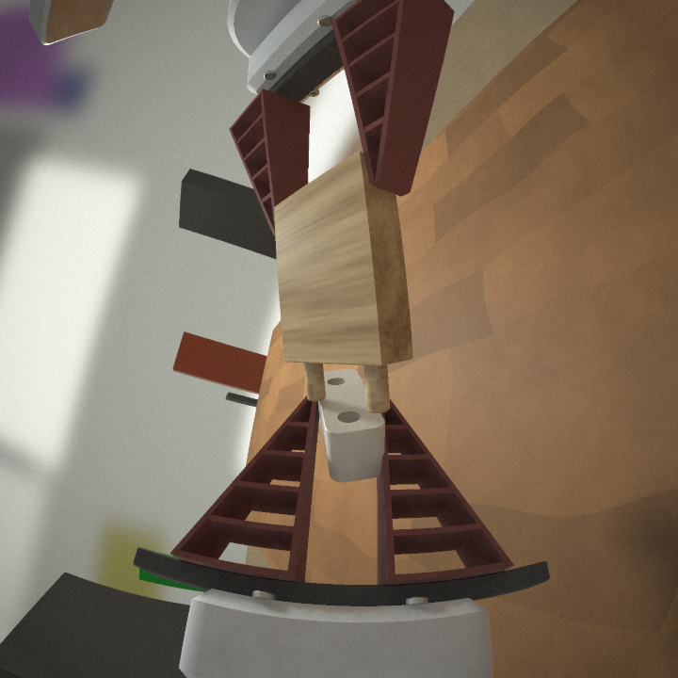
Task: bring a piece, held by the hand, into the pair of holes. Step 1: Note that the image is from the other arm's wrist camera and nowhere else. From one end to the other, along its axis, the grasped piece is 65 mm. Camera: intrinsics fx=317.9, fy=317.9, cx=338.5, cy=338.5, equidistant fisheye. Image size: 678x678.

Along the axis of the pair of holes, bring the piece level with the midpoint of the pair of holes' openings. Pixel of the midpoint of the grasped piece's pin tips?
(345, 415)
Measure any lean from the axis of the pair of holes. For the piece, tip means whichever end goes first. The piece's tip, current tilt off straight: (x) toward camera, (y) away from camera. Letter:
x
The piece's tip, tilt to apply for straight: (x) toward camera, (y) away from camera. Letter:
y
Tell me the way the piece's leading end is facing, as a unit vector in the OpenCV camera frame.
[0.08, 1.00, 0.03]
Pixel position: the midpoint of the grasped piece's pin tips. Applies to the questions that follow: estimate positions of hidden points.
(344, 404)
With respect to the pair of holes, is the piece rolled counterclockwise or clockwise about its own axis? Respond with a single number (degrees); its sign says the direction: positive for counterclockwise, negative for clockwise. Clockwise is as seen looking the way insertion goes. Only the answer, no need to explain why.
33
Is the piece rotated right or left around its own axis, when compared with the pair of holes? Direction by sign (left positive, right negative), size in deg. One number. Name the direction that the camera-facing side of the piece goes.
-33
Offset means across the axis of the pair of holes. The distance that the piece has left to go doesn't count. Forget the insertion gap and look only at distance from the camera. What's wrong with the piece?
Too close to the camera.
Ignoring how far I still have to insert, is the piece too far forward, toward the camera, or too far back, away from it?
It's too far forward.
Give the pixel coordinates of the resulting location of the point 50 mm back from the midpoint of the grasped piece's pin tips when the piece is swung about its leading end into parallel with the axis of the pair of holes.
(333, 223)
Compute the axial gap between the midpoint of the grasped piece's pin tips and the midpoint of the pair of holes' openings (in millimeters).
3.4 mm
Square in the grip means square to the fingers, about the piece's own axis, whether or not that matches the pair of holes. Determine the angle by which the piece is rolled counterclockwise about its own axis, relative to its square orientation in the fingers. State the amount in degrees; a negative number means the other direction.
-1
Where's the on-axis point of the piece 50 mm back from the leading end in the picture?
(329, 232)
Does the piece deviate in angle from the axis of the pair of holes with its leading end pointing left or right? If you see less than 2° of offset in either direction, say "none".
none
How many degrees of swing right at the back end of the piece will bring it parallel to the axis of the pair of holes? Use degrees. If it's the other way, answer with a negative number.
1
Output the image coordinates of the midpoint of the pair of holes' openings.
(341, 397)
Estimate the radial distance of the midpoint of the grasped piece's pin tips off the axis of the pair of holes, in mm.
12.0 mm
